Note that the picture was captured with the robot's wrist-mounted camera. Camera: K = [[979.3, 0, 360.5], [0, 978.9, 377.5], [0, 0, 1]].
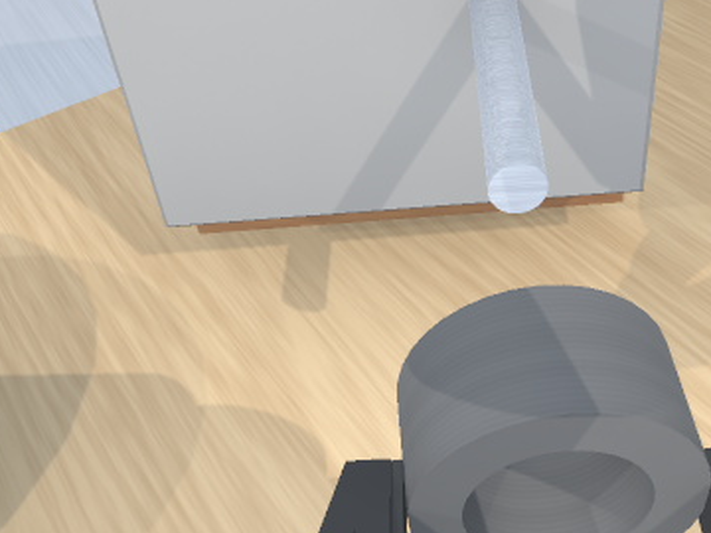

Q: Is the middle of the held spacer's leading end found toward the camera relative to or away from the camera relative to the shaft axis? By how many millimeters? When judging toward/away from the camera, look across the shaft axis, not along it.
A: 7 mm toward
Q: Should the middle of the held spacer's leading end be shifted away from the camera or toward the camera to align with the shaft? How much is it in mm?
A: 7 mm away
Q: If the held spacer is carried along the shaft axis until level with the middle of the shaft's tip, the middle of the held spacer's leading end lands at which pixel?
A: (500, 129)
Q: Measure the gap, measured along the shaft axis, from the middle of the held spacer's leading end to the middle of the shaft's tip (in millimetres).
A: 34
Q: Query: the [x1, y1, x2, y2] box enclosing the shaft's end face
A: [488, 163, 548, 213]
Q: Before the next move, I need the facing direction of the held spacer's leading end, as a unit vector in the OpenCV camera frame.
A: [-0.04, -0.75, 0.66]
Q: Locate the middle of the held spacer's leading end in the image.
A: (531, 381)
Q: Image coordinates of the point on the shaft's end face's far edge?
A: (520, 212)
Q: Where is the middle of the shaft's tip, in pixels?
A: (517, 189)
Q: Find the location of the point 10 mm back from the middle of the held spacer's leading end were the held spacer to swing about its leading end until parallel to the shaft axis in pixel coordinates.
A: (544, 490)
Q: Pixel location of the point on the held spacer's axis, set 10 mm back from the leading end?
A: (554, 493)
